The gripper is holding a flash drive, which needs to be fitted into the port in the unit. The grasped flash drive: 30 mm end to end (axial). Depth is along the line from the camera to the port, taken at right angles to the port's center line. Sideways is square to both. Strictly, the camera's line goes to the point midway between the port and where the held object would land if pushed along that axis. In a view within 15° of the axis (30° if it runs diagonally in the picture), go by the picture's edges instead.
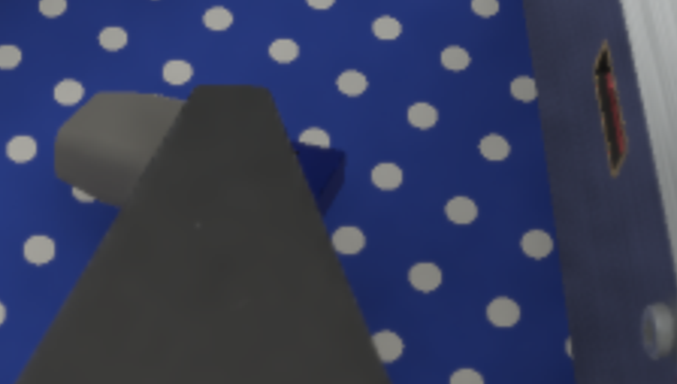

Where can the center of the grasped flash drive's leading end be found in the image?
[330, 193]
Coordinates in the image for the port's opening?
[609, 108]
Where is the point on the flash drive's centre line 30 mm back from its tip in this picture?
[82, 135]
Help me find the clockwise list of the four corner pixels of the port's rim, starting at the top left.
[605, 45], [625, 148], [613, 172], [595, 71]
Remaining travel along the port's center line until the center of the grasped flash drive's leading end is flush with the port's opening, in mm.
27.9 mm
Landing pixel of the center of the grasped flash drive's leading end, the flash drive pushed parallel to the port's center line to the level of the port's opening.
[580, 188]
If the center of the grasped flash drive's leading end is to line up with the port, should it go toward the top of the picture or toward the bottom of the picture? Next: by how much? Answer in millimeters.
up, 8.5 mm
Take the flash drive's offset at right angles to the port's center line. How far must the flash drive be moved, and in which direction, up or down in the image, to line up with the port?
8.5 mm up
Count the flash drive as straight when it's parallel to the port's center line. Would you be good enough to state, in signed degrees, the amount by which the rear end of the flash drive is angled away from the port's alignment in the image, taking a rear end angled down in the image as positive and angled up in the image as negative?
-11°
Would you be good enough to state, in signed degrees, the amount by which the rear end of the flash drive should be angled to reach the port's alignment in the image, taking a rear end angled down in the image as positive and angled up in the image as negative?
+11°
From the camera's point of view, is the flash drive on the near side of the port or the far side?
The far side.
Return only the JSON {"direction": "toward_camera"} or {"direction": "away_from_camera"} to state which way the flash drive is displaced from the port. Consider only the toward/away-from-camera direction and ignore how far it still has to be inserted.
{"direction": "away_from_camera"}
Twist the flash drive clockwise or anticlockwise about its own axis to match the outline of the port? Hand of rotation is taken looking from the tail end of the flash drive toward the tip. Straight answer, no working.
clockwise
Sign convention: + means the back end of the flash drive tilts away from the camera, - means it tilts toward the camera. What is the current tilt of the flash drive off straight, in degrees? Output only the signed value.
+16
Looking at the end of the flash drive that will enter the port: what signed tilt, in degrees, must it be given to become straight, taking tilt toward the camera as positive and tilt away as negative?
-16°
